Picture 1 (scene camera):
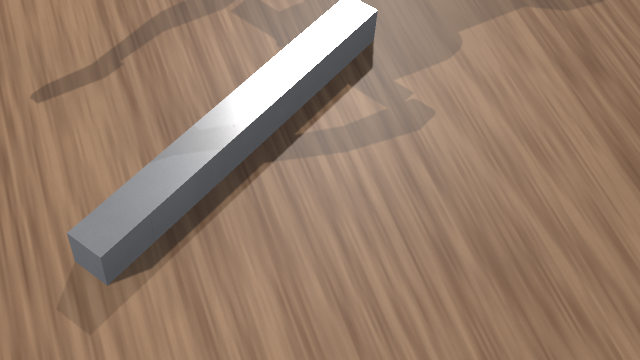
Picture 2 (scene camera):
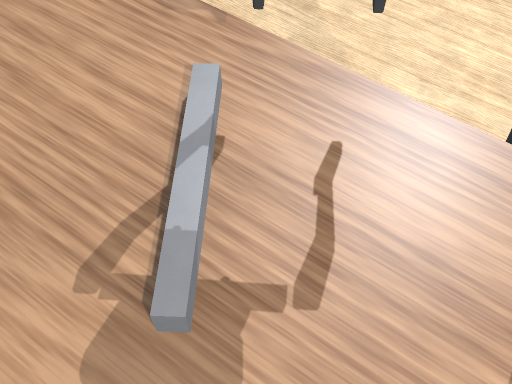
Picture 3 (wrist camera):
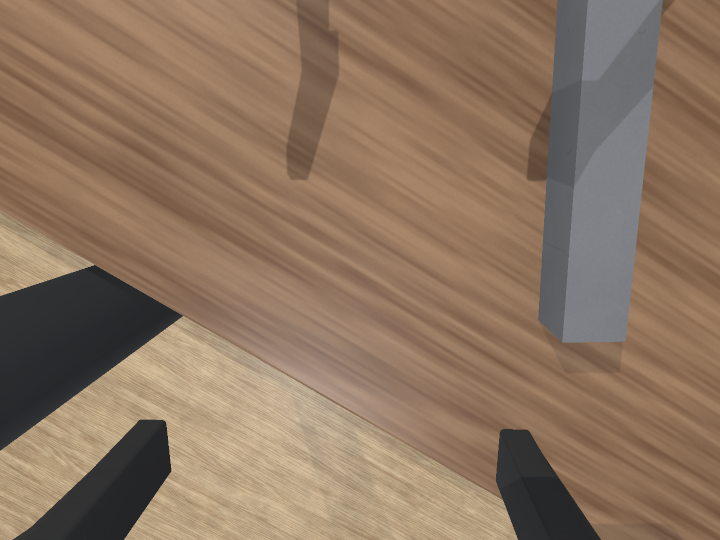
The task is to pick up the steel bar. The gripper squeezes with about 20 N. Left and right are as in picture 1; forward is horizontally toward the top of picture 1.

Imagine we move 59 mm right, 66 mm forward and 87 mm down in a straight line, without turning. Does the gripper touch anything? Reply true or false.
true
